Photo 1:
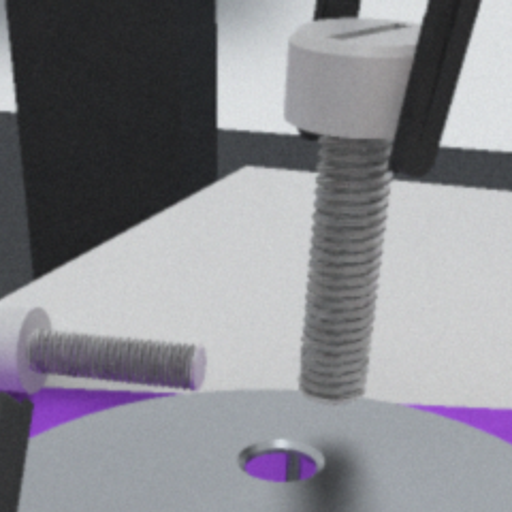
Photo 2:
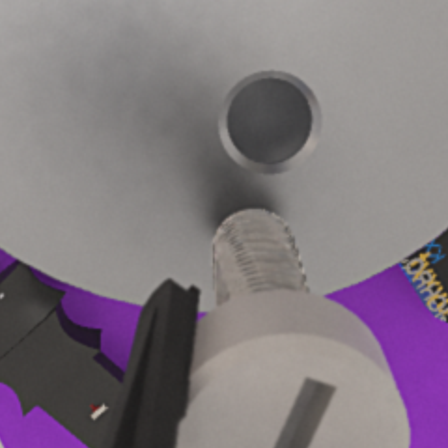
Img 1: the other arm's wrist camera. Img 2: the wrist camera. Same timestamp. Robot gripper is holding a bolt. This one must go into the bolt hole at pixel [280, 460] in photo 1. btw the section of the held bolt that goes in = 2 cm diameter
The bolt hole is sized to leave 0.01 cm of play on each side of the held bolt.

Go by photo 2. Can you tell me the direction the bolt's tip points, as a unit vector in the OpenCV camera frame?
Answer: [-0.10, -0.44, 0.89]
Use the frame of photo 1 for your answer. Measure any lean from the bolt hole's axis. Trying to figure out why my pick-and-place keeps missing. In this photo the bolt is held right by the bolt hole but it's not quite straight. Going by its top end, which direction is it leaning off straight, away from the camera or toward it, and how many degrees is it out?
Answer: Toward the camera, 3°
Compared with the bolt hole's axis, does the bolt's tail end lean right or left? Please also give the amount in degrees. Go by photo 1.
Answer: 2 degrees right
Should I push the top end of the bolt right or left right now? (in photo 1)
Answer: Left
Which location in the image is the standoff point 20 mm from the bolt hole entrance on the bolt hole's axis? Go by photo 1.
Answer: (282, 394)
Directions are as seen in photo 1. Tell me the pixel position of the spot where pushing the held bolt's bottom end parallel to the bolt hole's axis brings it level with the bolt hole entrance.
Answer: (329, 423)
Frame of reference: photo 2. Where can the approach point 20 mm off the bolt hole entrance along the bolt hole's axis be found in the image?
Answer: (282, 147)
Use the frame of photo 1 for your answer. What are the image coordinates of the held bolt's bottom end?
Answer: (331, 389)
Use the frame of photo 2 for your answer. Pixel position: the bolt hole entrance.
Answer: (270, 123)
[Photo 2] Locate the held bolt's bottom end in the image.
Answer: (253, 247)
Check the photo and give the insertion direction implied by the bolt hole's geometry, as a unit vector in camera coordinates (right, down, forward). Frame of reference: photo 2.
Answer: [-0.16, -0.47, 0.87]
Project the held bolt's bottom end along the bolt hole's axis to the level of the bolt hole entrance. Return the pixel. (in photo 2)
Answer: (248, 231)
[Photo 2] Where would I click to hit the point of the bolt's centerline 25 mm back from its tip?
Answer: (260, 286)
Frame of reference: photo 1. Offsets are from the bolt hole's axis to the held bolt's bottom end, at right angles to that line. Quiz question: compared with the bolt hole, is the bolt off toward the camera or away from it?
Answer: Away from it
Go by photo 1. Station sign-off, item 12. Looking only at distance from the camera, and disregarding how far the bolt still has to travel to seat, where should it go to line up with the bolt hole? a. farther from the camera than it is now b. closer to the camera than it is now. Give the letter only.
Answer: b
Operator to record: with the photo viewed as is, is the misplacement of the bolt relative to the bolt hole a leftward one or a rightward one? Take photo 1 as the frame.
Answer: Rightward
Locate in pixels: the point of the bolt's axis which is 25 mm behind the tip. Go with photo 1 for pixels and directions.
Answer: (339, 309)
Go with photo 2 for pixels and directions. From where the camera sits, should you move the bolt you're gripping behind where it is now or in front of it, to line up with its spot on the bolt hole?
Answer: In front
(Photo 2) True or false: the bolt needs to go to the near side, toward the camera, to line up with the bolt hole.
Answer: True
